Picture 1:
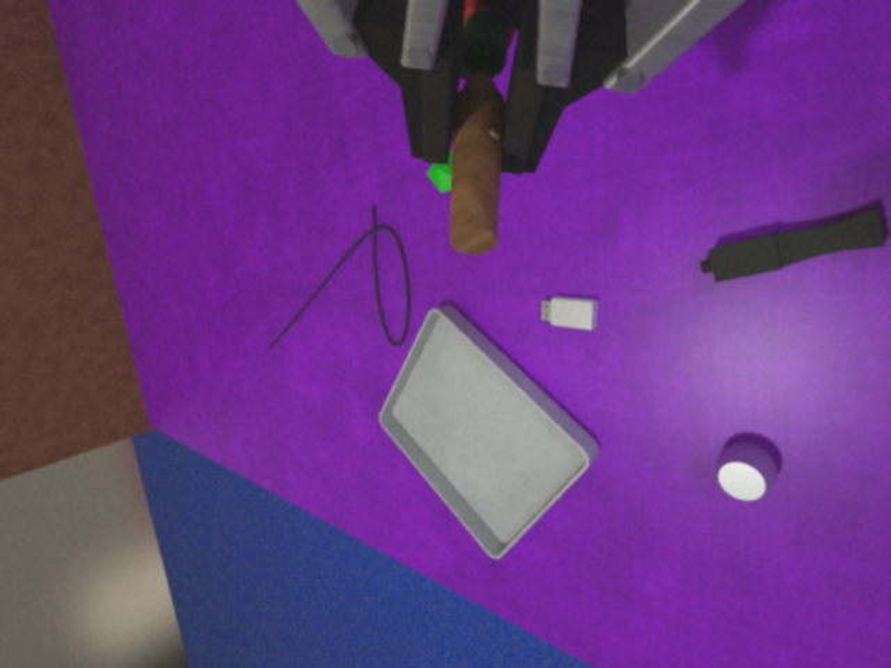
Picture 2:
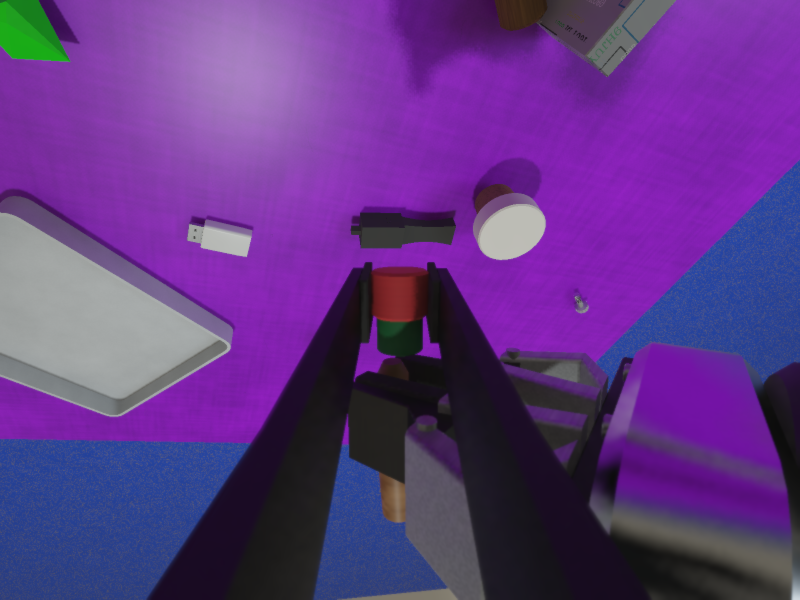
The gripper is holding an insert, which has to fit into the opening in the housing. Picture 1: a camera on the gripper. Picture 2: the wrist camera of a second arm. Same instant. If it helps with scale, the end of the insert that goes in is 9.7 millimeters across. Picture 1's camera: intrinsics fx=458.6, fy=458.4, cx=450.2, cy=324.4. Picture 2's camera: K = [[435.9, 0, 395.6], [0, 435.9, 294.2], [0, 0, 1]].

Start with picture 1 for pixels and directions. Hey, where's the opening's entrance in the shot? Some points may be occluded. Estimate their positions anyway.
(482, 59)
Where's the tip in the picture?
(480, 80)
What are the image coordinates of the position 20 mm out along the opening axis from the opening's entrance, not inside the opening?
(475, 112)
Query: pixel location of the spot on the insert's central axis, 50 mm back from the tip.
(473, 229)
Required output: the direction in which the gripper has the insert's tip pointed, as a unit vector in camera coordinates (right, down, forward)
[0.06, -0.92, 0.39]
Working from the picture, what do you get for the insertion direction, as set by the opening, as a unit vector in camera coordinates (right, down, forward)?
[0.12, -0.91, 0.39]
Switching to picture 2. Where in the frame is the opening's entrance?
(399, 349)
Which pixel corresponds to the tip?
(392, 361)
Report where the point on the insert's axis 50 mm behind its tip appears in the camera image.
(398, 501)
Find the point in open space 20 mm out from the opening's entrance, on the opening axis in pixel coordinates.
(400, 411)
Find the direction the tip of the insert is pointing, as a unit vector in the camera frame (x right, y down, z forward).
[-0.04, -0.97, -0.24]
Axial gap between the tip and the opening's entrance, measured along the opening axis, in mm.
4.4 mm
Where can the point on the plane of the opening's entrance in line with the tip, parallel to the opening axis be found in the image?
(391, 347)
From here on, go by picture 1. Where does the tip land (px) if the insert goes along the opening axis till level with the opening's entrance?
(481, 69)
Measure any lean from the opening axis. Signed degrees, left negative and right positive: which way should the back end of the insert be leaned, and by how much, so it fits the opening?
-4°
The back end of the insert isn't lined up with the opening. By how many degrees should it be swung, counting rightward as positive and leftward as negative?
-4°
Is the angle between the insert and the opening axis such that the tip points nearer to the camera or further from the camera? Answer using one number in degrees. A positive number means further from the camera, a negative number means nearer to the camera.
0
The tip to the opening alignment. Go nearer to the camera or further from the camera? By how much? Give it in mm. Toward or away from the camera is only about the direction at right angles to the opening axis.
Nearer, 3.1 mm
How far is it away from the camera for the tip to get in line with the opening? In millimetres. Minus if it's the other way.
-3.1
